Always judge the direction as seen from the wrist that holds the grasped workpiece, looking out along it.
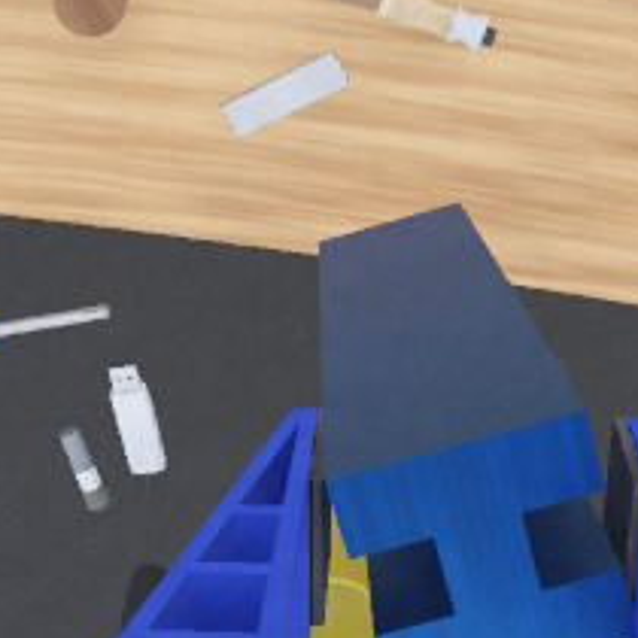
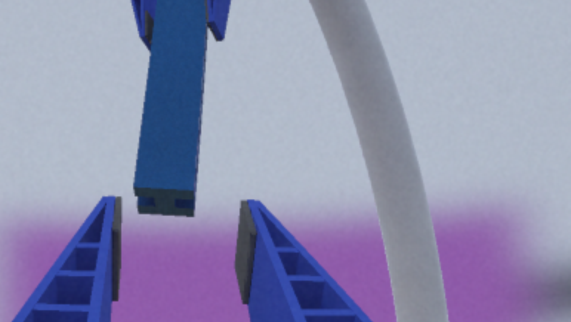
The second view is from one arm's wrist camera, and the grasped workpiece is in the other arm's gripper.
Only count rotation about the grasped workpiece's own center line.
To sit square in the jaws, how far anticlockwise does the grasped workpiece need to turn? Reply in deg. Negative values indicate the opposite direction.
-17
